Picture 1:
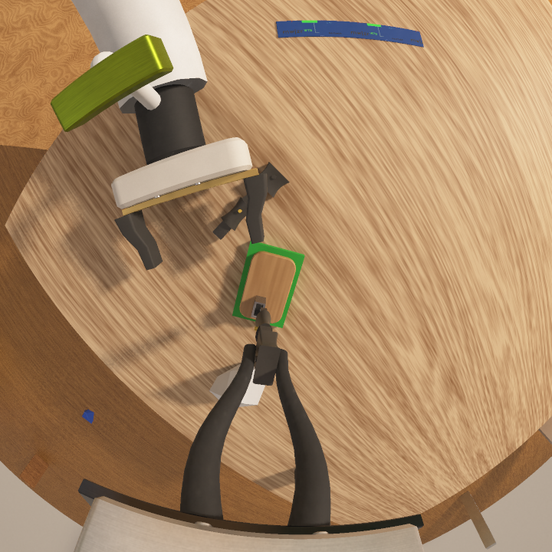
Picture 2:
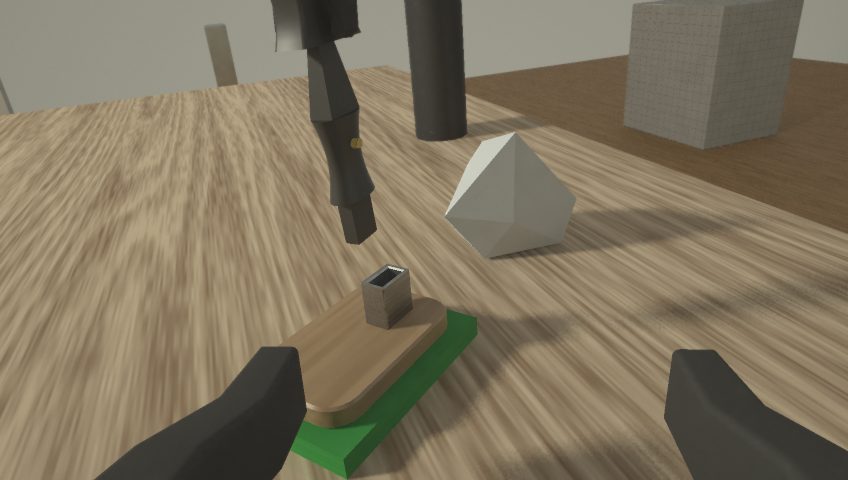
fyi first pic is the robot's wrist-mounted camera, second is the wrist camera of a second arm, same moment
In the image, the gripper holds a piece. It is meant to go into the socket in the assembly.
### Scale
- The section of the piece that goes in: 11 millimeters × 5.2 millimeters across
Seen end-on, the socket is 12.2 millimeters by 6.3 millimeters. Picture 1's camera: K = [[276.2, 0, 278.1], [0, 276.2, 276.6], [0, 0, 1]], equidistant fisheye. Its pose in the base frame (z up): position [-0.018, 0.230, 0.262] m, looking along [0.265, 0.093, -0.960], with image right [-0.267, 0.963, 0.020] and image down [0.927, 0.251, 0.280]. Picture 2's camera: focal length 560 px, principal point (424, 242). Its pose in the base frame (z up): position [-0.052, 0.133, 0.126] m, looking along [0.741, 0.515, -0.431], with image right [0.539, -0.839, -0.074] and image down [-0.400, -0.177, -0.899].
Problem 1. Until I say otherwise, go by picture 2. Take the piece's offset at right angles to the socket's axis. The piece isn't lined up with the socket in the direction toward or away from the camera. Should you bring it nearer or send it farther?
Farther
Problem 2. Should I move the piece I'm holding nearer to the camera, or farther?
I should move it farther.
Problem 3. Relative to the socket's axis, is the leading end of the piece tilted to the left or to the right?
right
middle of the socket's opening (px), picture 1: (258, 310)
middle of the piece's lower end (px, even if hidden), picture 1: (262, 313)
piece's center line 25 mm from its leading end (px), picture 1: (263, 325)
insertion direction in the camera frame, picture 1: [-0.02, -0.28, 0.96]
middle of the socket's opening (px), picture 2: (385, 276)
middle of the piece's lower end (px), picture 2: (362, 236)
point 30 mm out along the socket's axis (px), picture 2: (375, 195)
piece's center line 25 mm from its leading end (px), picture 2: (346, 165)
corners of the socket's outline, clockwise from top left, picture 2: (367, 282), (388, 266), (402, 270), (382, 286)
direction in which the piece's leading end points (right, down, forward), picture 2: [0.14, 0.88, 0.45]
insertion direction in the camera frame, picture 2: [0.07, 0.90, 0.43]
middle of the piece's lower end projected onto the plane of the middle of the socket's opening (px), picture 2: (368, 281)
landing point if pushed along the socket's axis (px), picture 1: (263, 305)
